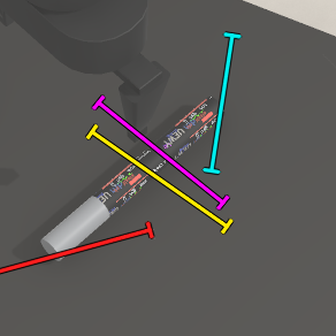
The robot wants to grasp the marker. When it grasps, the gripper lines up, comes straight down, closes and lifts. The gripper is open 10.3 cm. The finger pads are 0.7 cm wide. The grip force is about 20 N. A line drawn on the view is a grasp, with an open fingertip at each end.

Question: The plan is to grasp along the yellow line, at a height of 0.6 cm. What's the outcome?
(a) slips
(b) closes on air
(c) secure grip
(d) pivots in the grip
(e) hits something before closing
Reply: c
